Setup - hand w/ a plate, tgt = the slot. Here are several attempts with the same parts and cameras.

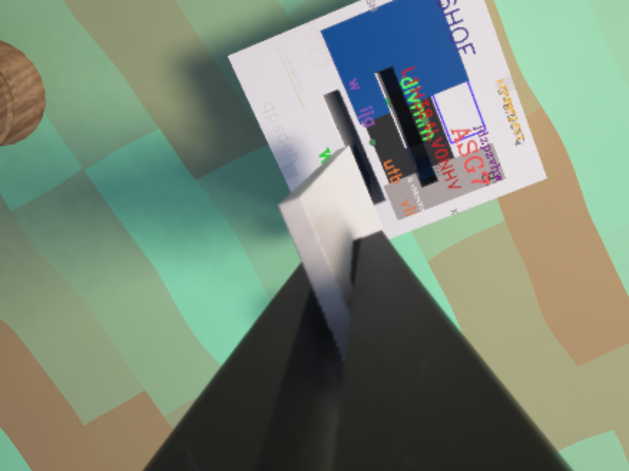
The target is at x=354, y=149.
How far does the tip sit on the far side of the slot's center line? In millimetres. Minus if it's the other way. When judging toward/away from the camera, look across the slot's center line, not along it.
+11
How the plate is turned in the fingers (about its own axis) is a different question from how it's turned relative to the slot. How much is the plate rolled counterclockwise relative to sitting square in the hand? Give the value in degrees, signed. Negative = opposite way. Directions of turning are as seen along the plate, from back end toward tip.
0
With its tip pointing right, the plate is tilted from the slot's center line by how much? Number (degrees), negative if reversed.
+3
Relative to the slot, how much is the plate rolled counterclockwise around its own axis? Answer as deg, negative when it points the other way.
0

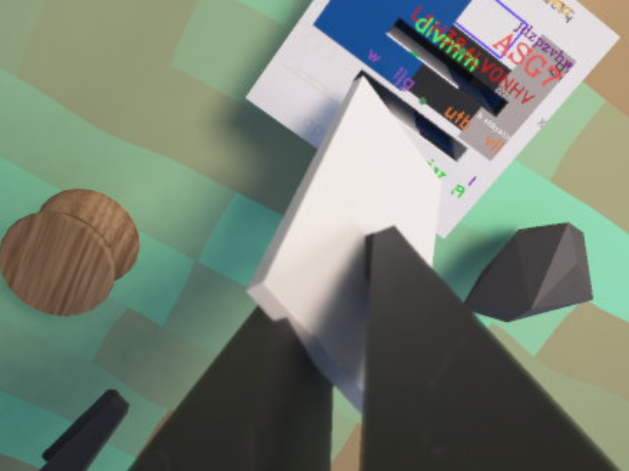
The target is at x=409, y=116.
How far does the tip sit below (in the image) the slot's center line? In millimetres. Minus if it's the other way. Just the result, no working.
+1
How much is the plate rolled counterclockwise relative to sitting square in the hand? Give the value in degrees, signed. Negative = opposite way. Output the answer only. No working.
+14
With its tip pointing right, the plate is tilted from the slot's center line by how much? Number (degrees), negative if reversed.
+7
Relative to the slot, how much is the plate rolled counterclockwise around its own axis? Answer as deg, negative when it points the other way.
-18

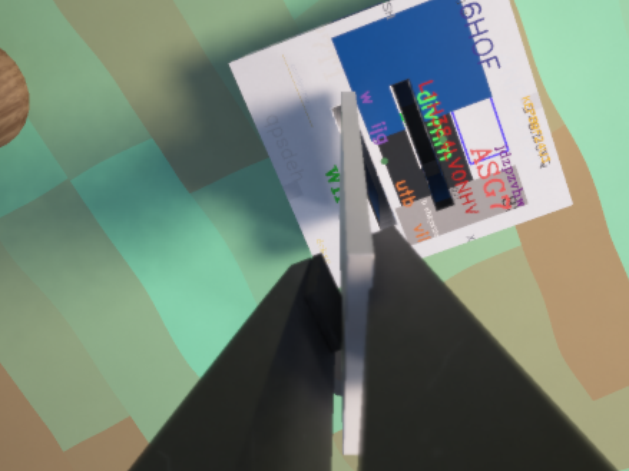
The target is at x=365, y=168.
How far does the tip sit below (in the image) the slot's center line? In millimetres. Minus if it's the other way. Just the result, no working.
-5
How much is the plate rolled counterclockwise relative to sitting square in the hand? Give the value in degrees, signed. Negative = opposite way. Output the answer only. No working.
-24
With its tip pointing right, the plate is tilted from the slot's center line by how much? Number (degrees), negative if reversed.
-3
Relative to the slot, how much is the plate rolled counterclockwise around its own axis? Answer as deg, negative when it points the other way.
-23
